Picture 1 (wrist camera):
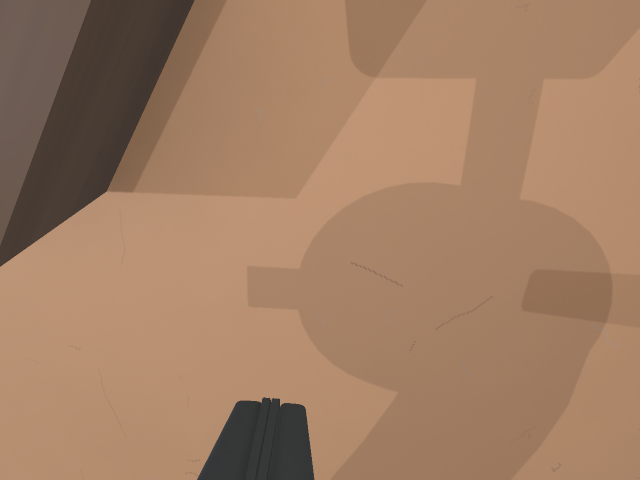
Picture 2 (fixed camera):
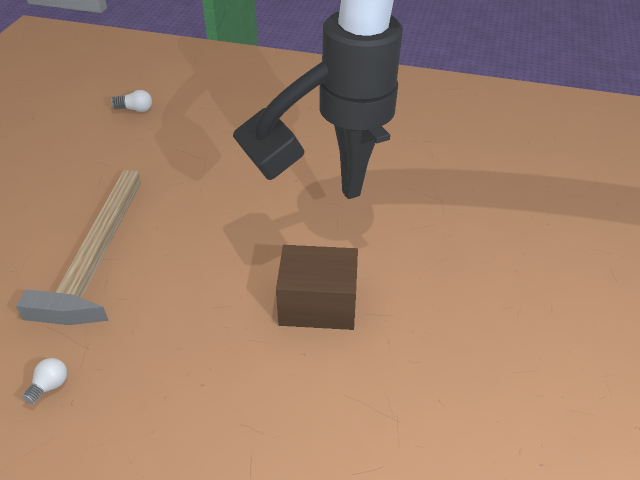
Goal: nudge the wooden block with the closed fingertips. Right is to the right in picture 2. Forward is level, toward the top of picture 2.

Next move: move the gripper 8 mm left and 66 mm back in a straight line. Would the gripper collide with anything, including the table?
No
